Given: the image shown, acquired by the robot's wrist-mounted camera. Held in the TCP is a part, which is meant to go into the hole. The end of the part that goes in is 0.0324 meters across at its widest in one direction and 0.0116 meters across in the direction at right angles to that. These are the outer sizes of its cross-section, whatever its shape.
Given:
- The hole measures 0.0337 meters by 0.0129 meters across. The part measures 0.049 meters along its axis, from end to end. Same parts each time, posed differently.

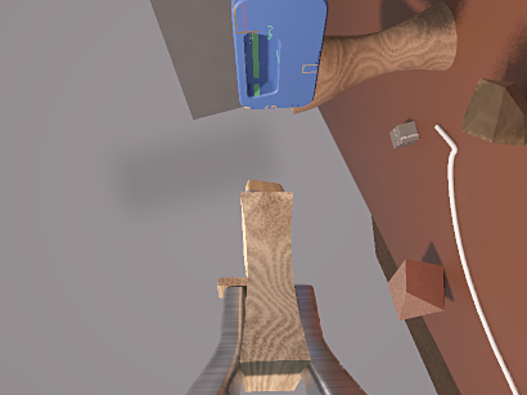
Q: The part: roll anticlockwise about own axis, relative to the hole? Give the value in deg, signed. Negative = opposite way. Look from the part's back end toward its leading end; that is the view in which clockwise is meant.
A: -2

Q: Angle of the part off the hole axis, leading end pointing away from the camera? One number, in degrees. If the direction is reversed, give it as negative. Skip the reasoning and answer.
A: 8

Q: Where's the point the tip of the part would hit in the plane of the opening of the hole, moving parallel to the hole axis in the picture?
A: [255, 65]

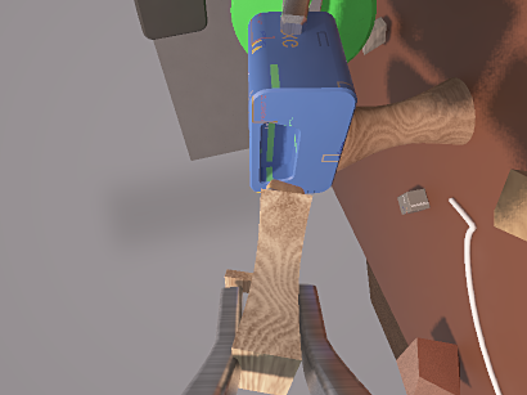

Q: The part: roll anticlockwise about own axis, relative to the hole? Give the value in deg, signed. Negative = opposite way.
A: -1

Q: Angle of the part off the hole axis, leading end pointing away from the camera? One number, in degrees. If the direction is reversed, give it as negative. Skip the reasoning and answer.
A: 5

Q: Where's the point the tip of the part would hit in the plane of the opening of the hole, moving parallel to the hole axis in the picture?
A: [279, 148]

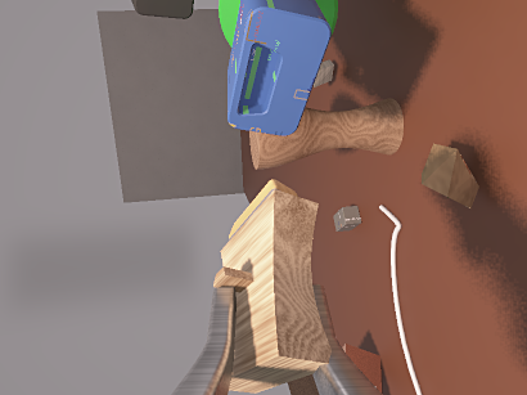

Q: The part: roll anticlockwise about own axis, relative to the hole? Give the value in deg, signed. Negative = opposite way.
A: -13

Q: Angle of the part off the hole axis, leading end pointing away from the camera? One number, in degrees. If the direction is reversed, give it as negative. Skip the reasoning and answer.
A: -7

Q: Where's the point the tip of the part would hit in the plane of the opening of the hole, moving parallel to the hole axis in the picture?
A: [253, 102]

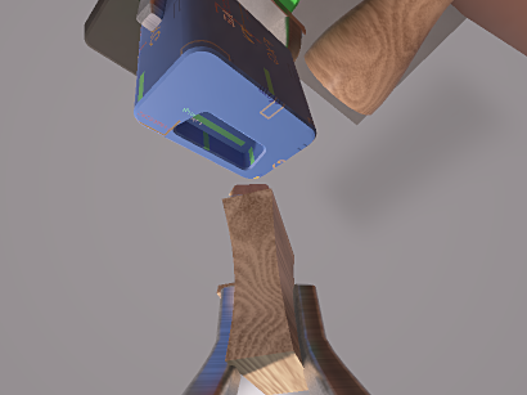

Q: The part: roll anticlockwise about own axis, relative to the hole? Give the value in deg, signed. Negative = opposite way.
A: -30

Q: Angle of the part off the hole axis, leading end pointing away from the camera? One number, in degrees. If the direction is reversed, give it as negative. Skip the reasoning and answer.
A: 5

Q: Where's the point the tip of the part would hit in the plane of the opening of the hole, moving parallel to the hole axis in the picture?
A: [251, 156]

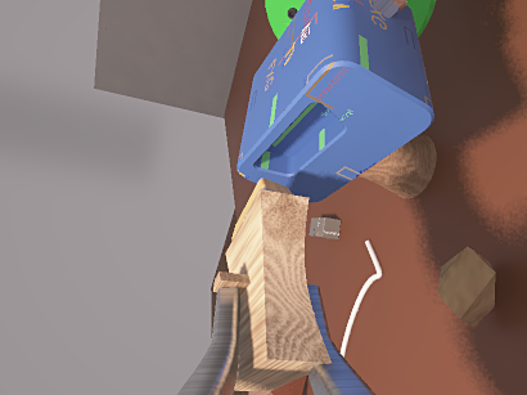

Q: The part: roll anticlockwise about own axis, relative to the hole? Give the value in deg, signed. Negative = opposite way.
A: 11

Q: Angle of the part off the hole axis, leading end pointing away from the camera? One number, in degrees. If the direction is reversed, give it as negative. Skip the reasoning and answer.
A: 4

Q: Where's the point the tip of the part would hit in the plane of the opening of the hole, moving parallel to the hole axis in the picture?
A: [265, 178]

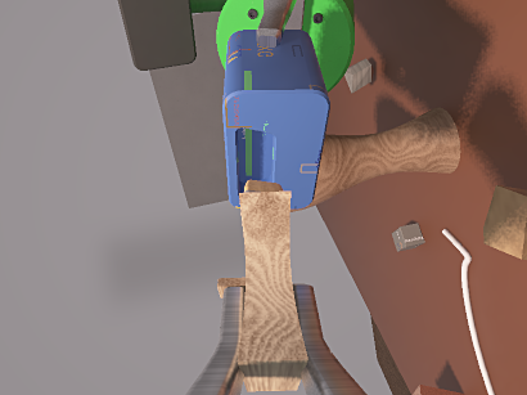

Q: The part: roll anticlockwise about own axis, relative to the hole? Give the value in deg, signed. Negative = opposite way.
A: 2

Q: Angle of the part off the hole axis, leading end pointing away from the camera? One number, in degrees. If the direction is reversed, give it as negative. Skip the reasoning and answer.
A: -7

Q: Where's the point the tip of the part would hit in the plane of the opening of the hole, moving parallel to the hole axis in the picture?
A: [262, 161]

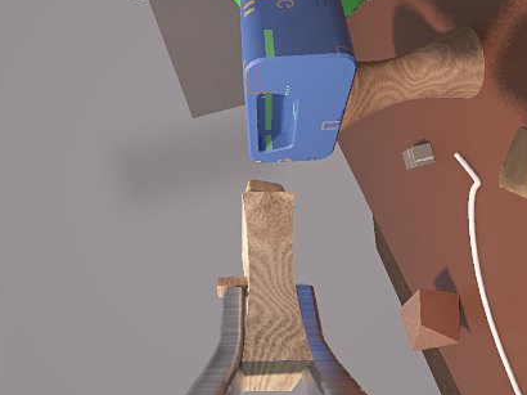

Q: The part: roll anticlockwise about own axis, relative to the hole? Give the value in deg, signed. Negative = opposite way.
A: -4

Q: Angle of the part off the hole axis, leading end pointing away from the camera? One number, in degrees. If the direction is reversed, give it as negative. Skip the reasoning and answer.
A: 9

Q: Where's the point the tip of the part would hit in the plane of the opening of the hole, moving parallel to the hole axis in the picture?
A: [258, 127]

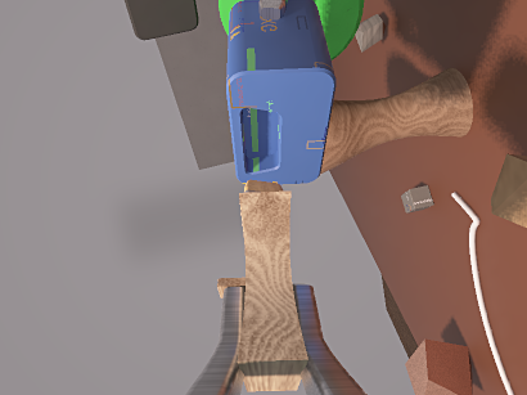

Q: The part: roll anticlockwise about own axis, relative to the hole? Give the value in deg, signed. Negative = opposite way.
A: 0

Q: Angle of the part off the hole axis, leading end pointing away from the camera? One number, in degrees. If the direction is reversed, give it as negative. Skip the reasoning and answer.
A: 0

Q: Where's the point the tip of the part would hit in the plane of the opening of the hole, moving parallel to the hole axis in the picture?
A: [261, 144]
